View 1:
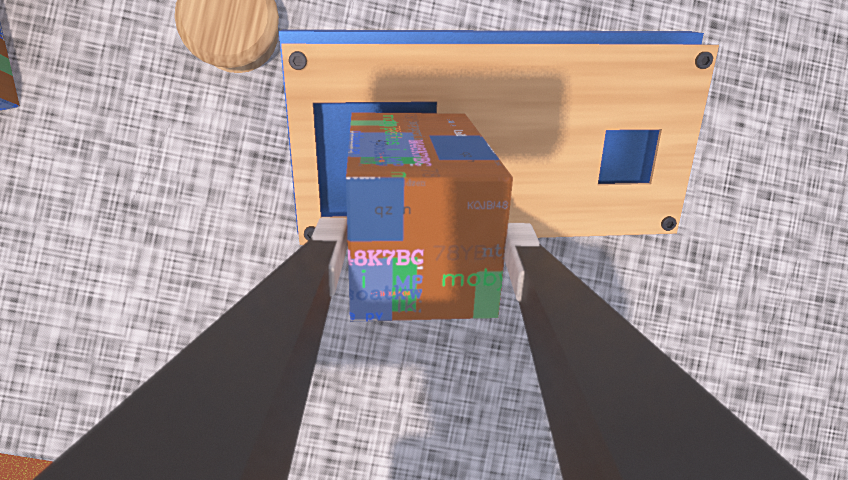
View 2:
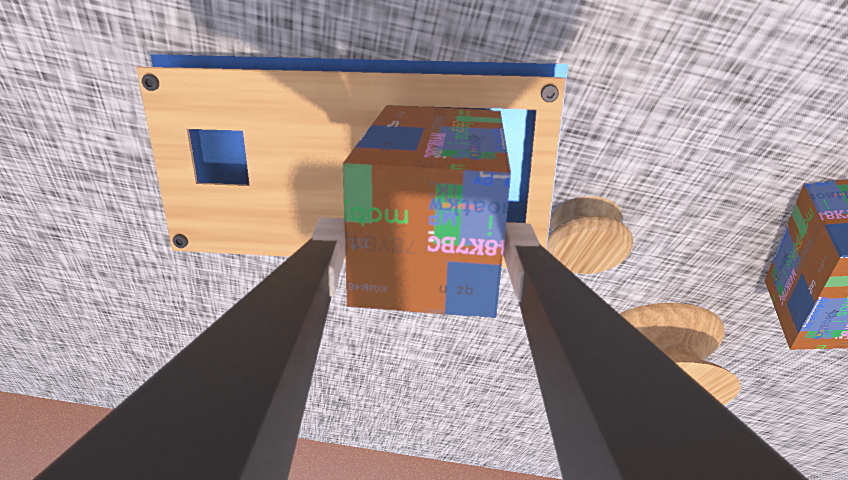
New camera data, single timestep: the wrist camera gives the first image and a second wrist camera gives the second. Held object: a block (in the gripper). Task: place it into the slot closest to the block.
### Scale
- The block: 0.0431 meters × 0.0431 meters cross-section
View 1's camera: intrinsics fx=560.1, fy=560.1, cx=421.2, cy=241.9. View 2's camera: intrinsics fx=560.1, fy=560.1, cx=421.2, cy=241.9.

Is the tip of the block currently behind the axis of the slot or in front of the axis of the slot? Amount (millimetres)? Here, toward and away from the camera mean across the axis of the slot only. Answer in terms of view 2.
1.0 mm in front
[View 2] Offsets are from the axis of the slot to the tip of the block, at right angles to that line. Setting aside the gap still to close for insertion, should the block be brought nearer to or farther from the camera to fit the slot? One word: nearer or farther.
farther
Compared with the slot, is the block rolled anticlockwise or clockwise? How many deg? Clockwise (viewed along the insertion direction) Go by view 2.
1° clockwise
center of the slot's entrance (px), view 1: (376, 162)
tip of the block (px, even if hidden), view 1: (407, 167)
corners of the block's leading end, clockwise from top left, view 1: (353, 114), (462, 115), (456, 215), (355, 216)
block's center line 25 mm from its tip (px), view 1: (412, 188)
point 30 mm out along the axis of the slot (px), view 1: (378, 187)
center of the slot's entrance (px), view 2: (471, 167)
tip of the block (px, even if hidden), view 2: (440, 162)
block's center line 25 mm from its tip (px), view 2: (436, 182)
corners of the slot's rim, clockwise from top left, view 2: (412, 106), (536, 109), (525, 224), (412, 219)
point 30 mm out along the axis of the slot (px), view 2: (470, 193)
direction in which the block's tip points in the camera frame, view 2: [0.09, -0.42, 0.90]
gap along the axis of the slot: 1.0 mm
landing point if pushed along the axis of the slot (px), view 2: (440, 161)
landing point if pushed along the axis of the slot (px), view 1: (407, 166)
